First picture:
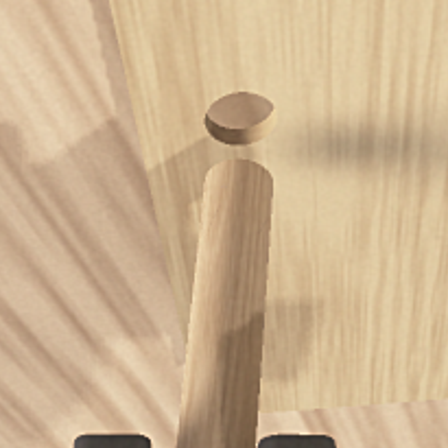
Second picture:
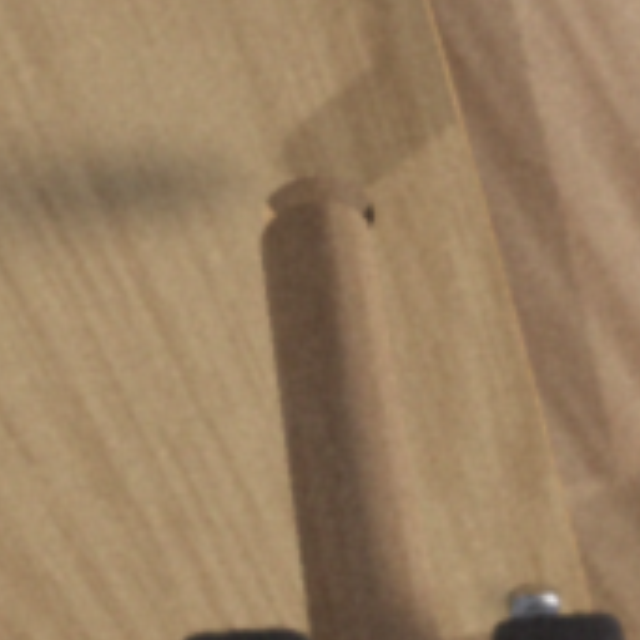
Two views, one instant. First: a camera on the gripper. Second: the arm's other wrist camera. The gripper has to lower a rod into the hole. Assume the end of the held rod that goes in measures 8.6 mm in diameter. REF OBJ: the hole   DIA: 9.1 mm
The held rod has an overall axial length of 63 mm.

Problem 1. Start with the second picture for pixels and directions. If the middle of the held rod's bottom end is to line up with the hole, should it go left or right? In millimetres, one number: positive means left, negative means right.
-0.3
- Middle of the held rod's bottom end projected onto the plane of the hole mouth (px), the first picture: (236,143)
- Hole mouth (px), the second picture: (318,215)
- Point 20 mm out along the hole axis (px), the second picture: (318,408)
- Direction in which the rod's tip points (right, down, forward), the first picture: [0.11, -0.86, 0.50]
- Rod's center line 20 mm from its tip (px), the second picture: (346,446)
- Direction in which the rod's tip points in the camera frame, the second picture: [-0.11, -0.85, 0.52]
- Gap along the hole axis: 6.8 mm
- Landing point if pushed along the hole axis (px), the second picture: (315,179)
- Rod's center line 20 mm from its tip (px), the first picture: (228,311)

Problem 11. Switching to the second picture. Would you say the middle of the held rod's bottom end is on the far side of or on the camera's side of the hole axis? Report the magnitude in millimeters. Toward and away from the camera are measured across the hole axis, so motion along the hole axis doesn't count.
4.2 mm to the camera's side

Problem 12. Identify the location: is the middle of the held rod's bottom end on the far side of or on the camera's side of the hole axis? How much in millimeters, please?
4.2 mm to the camera's side
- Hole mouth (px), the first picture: (240,119)
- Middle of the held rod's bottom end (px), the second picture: (315,240)

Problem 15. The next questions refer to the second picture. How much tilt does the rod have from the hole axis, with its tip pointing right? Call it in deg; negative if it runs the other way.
-6
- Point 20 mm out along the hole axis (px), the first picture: (248,245)
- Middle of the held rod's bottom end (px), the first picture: (239,183)

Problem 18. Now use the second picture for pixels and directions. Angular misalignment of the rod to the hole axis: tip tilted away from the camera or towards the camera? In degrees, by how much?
1 deg towards
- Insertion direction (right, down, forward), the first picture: [0.00, -0.87, 0.48]
